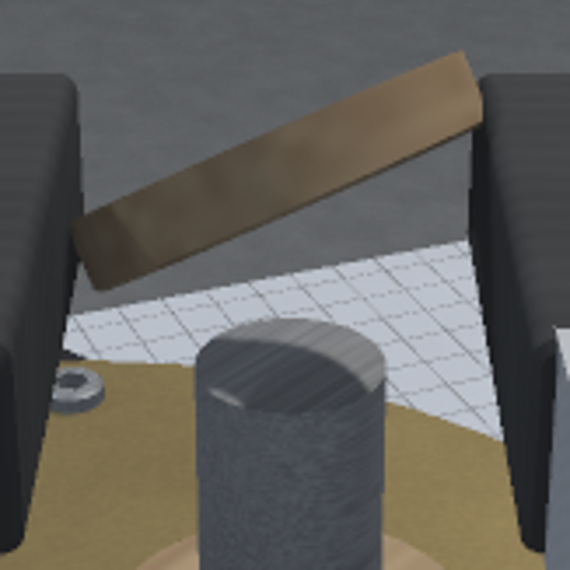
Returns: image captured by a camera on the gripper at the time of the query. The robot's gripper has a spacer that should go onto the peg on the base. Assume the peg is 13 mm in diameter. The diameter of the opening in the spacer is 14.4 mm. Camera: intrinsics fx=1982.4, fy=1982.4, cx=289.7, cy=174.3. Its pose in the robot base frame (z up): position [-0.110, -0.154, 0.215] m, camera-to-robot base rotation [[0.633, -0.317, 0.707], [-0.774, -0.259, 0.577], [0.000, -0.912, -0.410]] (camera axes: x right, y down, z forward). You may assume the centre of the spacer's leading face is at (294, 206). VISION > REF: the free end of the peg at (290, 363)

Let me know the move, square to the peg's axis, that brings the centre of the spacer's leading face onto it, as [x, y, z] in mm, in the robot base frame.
[4.4, 3.9, 0.0]

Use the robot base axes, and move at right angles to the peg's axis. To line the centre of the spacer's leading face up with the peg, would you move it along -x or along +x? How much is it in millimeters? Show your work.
Move right ≈ -0.2 mm, along [0.63, -0.78, 0.00]
Move farther from the camera ≈ 5.8 mm, along [0.78, 0.63, 0.00]
x: -0.2 × 0.63 + 5.8 × 0.78 = 4.4 mm
=> +x, 4.4 mm

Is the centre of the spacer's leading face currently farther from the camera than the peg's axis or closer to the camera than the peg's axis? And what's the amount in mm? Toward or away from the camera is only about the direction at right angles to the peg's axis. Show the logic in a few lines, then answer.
Lower end at (294, 206), peg at (290, 363)
Gap along the axis ≈ 14.4 mm
Pushed straight on, it lands at (293, 408)
Its miss has a component of 44.7 px closer to the camera
Scale that way ≈ 7.67 px/mm
Offset = 44.7 / 7.67 = 5.8 mm
=> Closer, 5.8 mm

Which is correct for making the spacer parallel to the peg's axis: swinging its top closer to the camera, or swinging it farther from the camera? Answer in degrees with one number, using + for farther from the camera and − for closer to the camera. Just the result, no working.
-24

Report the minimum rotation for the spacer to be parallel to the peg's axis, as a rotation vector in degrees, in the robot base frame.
[33, -2, 0]

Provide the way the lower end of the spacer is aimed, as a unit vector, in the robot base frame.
[-0.03, -0.54, -0.84]

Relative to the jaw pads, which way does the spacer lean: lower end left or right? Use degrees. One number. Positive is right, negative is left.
24

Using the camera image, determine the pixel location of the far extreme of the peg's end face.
(290, 318)

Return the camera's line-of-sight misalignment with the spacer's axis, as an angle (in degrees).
89 degrees

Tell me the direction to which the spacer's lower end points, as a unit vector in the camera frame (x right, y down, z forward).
[0.40, 0.92, 0.01]

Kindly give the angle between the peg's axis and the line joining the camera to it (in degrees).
60 degrees
